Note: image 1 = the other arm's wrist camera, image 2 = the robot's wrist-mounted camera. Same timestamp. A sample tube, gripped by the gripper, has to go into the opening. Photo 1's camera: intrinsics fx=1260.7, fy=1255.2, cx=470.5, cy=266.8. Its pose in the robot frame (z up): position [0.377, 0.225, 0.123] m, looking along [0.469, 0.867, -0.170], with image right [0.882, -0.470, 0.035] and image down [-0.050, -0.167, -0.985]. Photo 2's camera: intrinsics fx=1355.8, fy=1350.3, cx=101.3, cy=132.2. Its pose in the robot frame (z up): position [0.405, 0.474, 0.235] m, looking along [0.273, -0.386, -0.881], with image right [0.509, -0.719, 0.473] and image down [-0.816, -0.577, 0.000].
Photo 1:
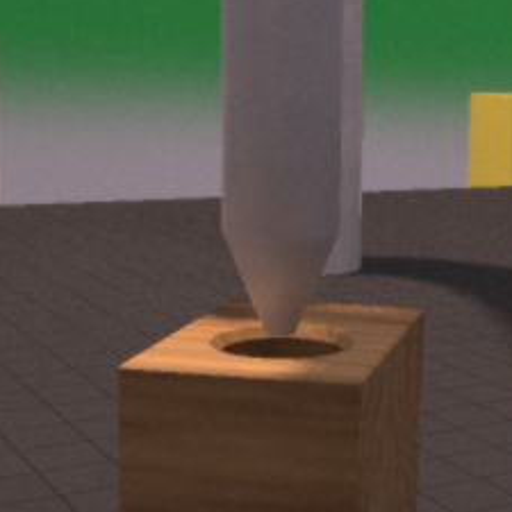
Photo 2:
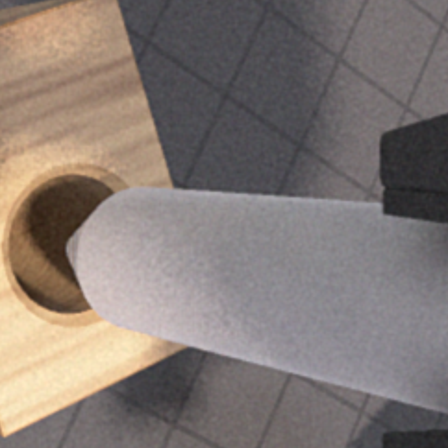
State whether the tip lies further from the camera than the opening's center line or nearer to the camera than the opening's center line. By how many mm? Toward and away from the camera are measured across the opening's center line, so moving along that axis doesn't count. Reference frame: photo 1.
Nearer, 0.2 mm

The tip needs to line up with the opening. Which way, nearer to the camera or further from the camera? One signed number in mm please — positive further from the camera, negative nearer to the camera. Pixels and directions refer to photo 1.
0.2

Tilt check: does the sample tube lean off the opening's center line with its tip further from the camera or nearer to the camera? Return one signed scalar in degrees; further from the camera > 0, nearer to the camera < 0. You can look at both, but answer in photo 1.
0.0
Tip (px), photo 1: [280, 333]
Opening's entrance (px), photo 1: [282, 341]
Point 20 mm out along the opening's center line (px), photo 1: [283, 209]
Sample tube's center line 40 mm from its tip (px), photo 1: [282, 62]
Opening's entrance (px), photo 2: [77, 245]
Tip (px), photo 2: [81, 248]
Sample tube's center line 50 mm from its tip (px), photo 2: [320, 287]
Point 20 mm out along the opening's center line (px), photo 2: [155, 257]
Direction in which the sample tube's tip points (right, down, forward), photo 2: [-0.47, 0.00, 0.88]
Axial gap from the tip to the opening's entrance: 1.3 mm
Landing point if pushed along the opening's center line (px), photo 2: [76, 247]
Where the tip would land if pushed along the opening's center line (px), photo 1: [280, 341]
